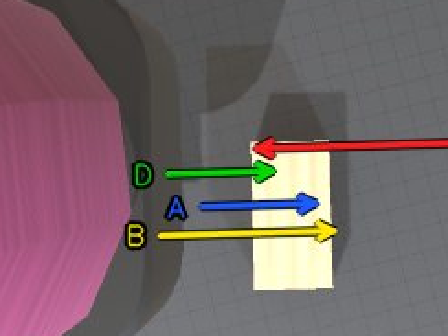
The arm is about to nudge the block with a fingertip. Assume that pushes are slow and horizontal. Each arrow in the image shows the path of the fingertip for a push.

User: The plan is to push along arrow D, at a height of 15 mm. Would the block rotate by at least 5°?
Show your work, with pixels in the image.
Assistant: The push goes from [167, 174] to [272, 171].
In the image, it goes mostly right.
The center of mass is at [292, 213].
The push's line passes above the center of mass.
Pushing right, above the center of mass, turns it clockwise.
Answer: Yes
